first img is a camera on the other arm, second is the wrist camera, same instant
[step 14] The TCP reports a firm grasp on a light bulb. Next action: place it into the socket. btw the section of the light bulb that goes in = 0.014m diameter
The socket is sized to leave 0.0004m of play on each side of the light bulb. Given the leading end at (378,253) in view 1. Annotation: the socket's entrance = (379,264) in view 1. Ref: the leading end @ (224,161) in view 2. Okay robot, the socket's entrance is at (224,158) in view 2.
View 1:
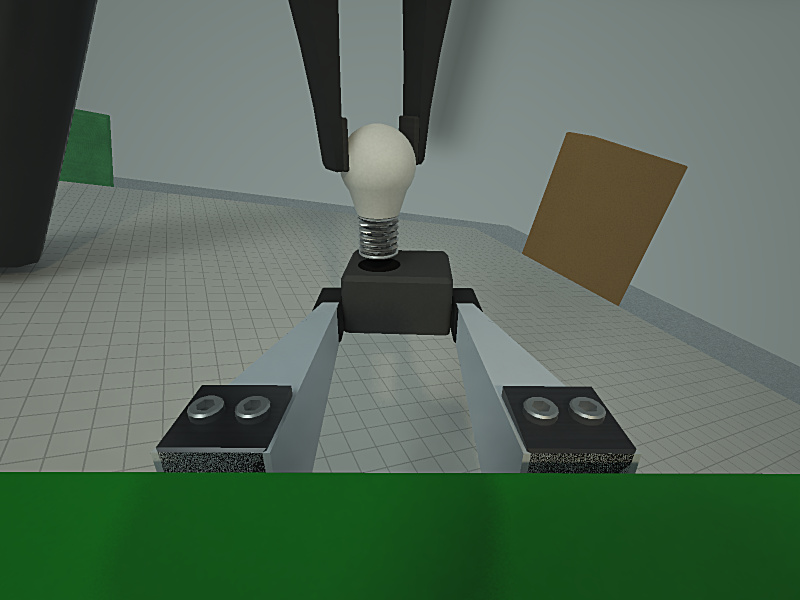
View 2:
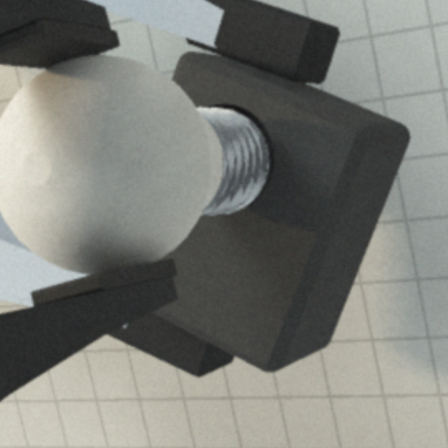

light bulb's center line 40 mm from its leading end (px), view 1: (377,127)
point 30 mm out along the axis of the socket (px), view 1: (377,174)
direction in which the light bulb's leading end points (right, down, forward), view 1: [-0.02, 0.89, 0.45]
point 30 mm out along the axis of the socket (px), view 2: (109,162)
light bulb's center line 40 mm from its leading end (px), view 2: (43,167)
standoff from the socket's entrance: 4 mm
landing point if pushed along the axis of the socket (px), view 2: (235,160)
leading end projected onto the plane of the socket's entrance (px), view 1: (378,262)
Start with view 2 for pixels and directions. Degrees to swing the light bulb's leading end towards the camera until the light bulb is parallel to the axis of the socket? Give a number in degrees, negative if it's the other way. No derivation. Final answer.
-2
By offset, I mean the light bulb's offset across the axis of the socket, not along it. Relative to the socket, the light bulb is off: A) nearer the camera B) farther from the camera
A
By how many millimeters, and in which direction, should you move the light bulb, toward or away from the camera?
2 mm away from the camera
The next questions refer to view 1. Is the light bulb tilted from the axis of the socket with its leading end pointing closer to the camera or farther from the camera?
farther
